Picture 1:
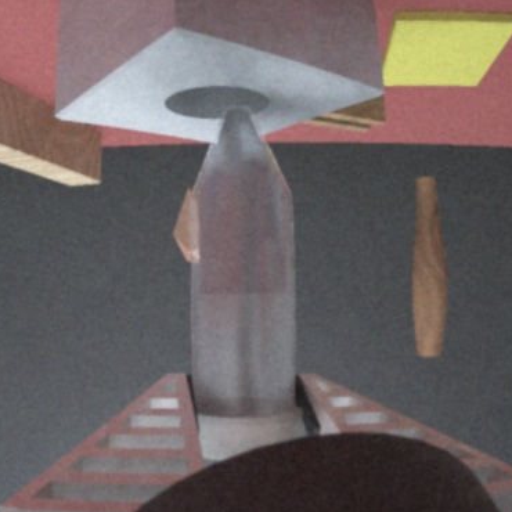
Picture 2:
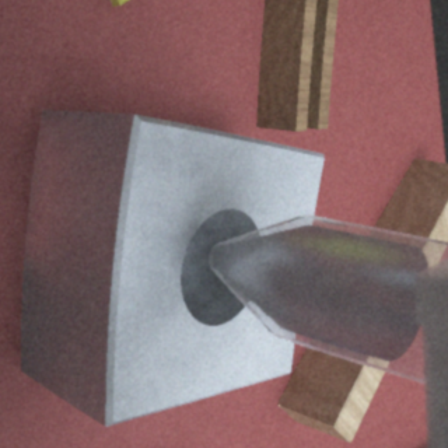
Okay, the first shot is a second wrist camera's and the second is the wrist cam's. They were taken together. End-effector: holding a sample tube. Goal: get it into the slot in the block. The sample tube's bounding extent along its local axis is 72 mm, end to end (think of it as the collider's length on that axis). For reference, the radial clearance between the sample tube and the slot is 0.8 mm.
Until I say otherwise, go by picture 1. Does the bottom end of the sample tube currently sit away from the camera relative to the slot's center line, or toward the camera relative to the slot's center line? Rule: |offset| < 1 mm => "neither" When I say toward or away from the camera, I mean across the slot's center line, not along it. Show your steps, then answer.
Picture 1: tip at (237, 108), slot at (217, 103)
Picture 2: tip at (218, 257), slot at (224, 268)
Let g be the gap along the axis, d the offset away from picture 1's camera, and s the offset to the right in picture 1
s ≈ 4.4 mm
In picture 1 it looks 1.1 mm out along the axis: 0.95 g + 0.32 d - 0.01 s = 1.1
In picture 2 it looks -1.7 mm across the axis (down is positive): -0.76 d - 0.65 s = -1.7
Solving: g = 1.7 mm, d = -1.5 mm
Answer: Toward

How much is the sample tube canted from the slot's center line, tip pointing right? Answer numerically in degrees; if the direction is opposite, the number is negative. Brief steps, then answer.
Tip at (237, 108)
50 mm back along its center line: (243, 341)
If it were straight, that would be at (239, 341)
The difference has a component of 3.8 px right
At about 4.76 px/mm, that's 3.8 / 4.76 = 0.8 mm
Its rear end leans asin(0.8 / 50) = 1° that way, so its tip points left
Answer: -1

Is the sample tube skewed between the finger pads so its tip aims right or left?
Left

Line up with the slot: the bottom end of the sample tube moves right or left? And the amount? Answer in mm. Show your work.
Tip at (237, 108), slot at (217, 103)
Gap along the axis ≈ 1.7 mm
Pushed straight in, it lands at (236, 101)
Its miss has a component of 19.9 px right
Scale that way ≈ 4.54 px/mm
Offset = 19.9 / 4.54 = 4.4 mm
Answer: Left, 4.4 mm
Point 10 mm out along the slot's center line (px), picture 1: (218, 147)
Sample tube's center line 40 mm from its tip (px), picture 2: (403, 304)
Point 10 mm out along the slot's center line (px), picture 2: (262, 279)
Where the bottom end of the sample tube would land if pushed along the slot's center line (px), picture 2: (212, 255)

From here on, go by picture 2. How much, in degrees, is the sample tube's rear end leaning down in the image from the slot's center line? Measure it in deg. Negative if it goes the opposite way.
-1
